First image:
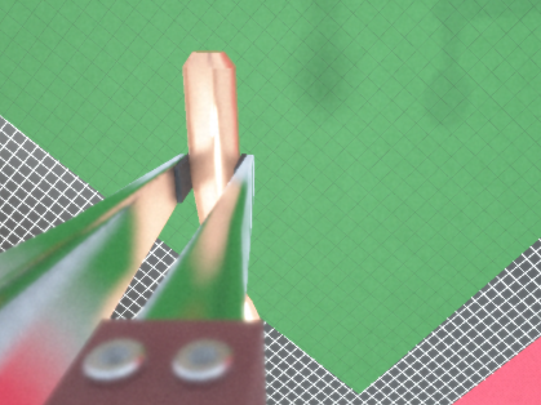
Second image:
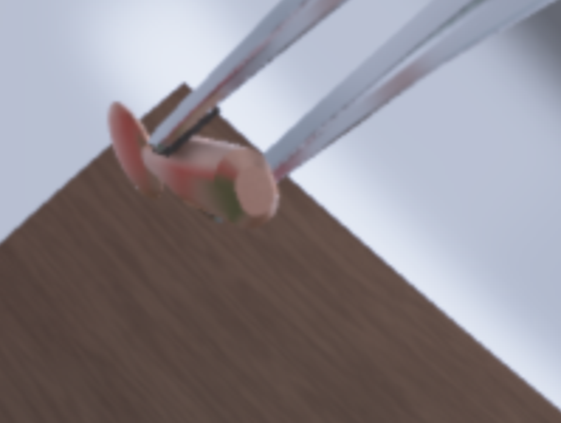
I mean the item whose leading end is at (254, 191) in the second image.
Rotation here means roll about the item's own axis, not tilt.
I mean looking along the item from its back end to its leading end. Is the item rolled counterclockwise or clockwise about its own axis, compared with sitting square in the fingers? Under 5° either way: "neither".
Counterclockwise
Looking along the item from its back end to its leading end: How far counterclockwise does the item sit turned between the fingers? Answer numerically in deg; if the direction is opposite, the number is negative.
18
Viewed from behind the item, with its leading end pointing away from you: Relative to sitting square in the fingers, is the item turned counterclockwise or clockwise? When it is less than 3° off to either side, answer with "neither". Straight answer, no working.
Counterclockwise
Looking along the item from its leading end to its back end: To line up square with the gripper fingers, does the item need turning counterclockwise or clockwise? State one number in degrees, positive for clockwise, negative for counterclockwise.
-18
